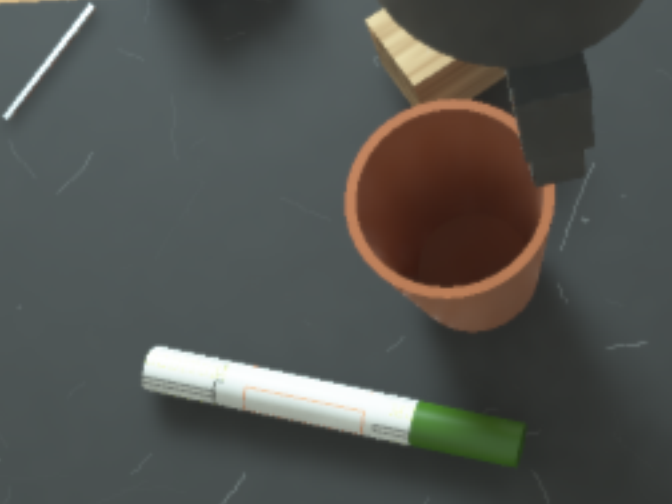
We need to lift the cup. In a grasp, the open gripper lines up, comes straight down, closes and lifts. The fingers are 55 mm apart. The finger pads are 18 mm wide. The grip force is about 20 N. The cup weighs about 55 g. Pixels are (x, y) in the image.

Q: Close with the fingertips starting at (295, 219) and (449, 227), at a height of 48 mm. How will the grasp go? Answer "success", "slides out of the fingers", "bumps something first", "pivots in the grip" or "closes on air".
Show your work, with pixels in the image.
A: Way in: clear.
The fingers overlap it by 39 mm from their tips.
Width at the pads: 9 mm
Once gripped, the pads press on it about 10° from head-on.
Weight: about 55 g
Center of mass: (463, 236), 30 mm horizontally from the middle of where it's gripped
The pads can hold that.
Answer: success
